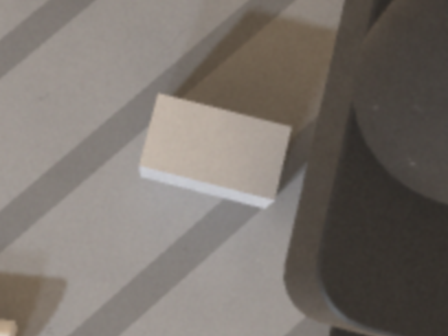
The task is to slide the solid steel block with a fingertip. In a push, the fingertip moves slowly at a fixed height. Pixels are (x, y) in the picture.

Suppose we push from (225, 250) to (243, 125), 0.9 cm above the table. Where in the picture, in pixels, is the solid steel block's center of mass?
(213, 152)

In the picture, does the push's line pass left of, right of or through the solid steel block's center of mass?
Right of it

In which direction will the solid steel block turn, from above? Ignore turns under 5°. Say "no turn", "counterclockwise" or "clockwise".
counterclockwise
